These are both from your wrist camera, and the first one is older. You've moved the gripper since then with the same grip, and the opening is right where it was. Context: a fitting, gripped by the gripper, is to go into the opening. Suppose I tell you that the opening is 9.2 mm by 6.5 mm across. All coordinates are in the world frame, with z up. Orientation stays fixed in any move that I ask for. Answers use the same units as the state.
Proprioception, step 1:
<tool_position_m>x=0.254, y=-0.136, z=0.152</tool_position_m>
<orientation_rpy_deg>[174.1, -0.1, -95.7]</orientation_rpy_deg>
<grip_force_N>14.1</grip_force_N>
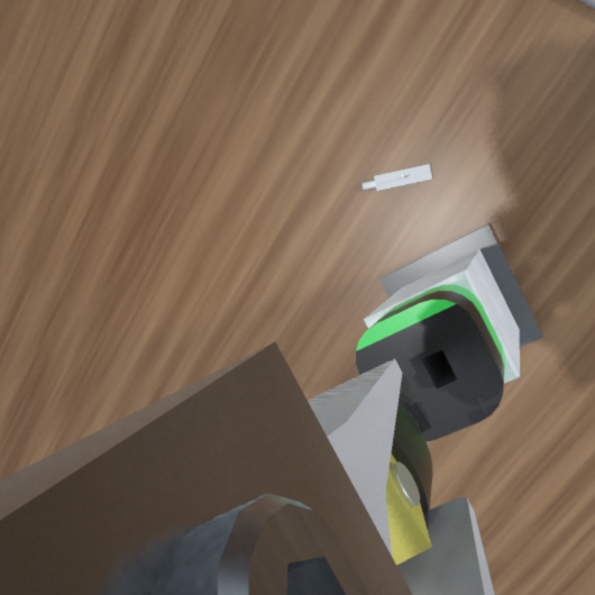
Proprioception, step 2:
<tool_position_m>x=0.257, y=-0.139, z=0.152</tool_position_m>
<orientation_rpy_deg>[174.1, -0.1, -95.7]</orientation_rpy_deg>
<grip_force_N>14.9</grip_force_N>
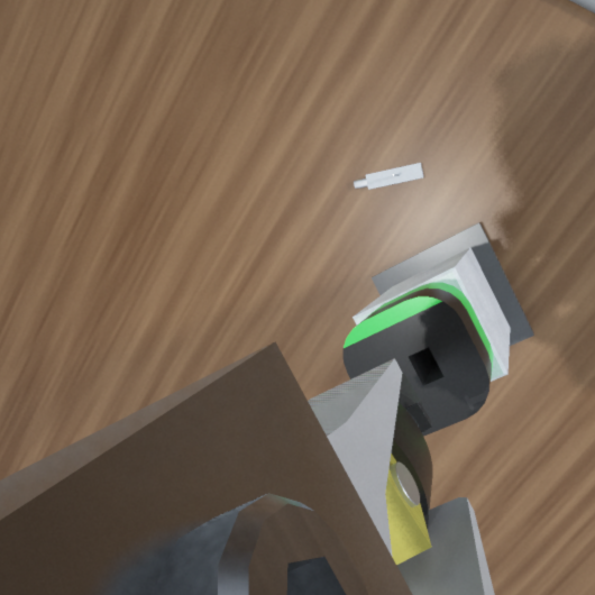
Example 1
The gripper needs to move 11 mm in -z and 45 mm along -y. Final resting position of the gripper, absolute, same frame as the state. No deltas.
x=0.257, y=-0.184, z=0.141
